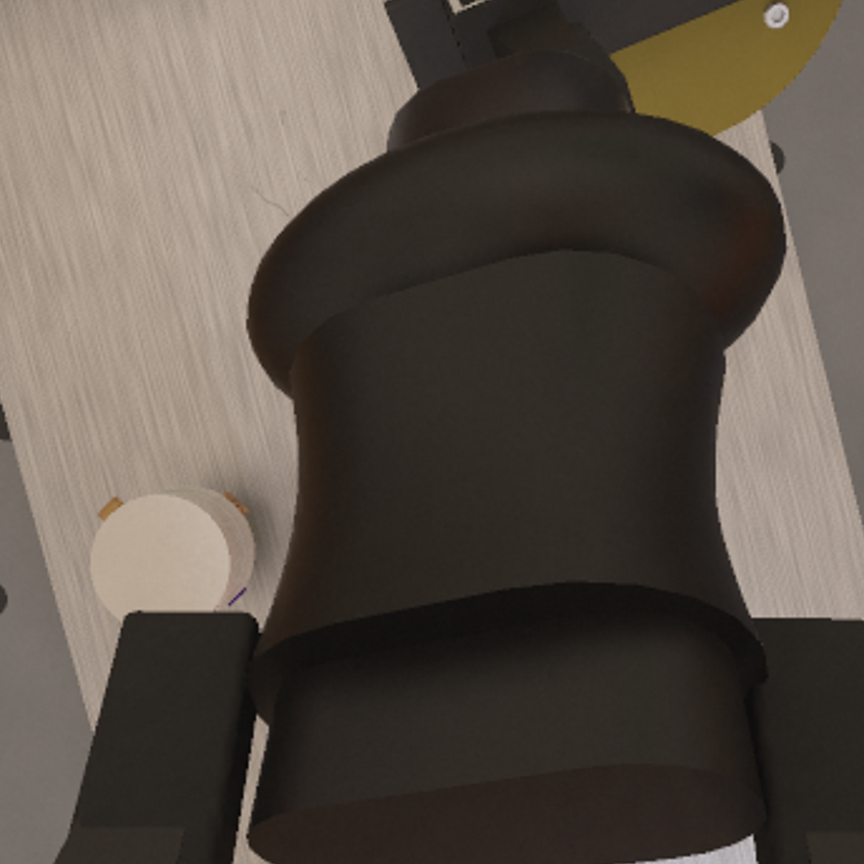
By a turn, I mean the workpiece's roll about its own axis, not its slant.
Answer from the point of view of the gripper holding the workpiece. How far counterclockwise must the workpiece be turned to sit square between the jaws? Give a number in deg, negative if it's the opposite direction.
-23
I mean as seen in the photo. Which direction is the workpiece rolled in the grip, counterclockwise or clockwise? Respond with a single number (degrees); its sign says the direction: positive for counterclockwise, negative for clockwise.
+23
